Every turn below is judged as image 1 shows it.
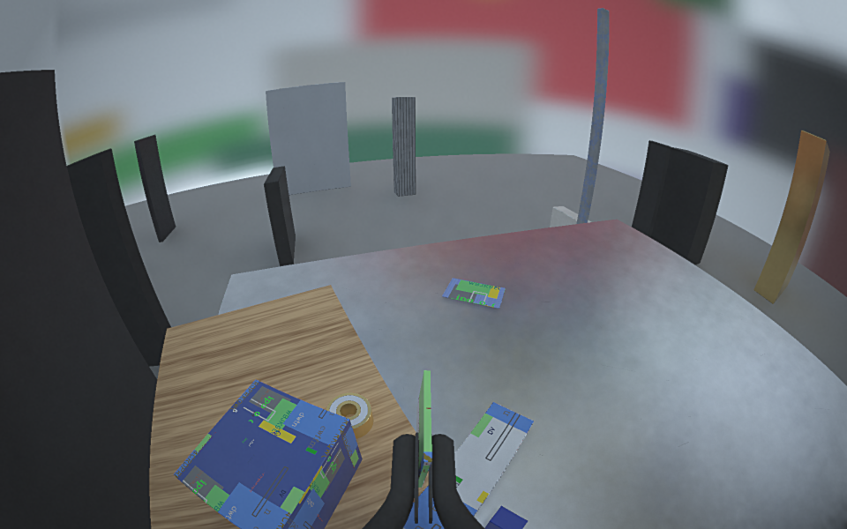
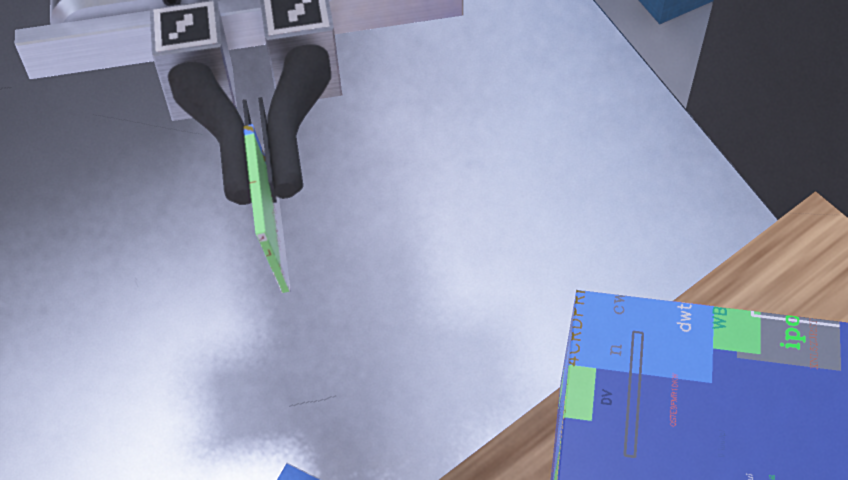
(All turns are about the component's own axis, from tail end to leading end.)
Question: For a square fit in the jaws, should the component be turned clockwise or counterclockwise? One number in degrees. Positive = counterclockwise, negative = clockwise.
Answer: 6
